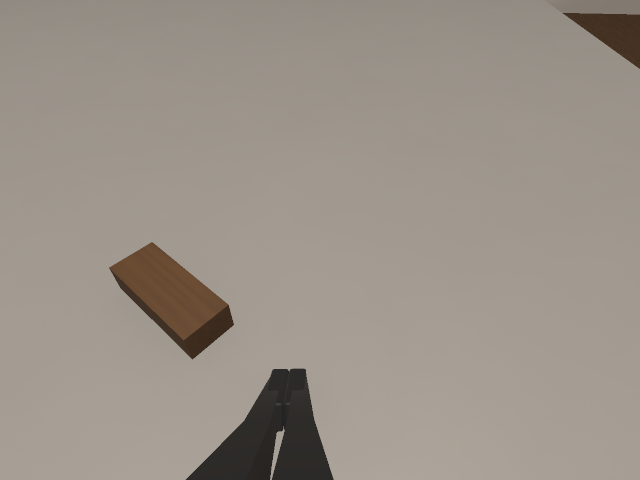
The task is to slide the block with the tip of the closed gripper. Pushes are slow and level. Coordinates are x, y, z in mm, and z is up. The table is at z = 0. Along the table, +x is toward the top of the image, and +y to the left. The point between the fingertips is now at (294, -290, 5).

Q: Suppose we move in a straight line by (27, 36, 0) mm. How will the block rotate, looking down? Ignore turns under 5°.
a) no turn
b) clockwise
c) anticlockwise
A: a

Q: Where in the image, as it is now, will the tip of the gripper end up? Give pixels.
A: (208, 319)

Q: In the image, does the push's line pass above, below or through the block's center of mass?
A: Through it
